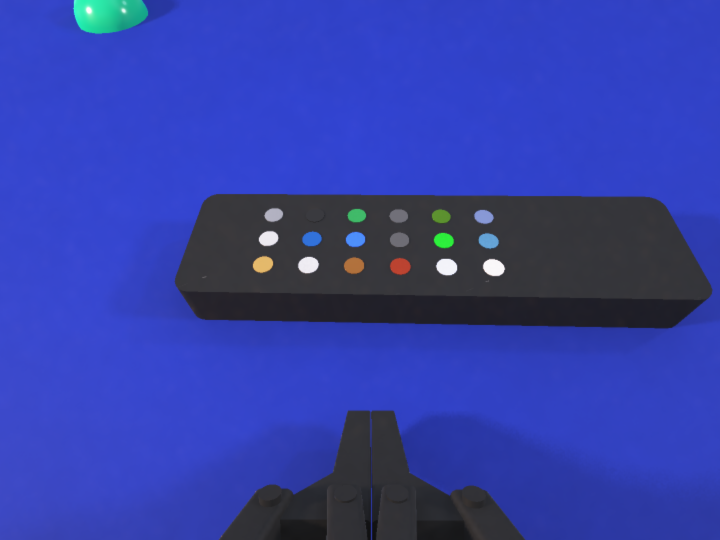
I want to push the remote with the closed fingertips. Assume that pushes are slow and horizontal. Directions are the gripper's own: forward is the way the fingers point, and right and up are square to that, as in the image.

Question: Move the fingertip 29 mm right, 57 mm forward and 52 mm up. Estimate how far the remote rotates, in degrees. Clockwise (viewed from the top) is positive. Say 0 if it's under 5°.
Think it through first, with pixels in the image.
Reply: The push goes from (370, 432) to (442, 232).
In the image, it goes mostly up.
The center of mass is at (429, 256).
The push's line passes through the center of mass.
Pushing up, through the center of mass, slides it with almost no turn.
Answer: 0

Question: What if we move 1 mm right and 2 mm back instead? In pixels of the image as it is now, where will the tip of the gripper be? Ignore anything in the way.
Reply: (372, 436)

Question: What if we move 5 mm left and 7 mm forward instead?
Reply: (353, 420)

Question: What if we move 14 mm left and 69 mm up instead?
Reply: (315, 190)
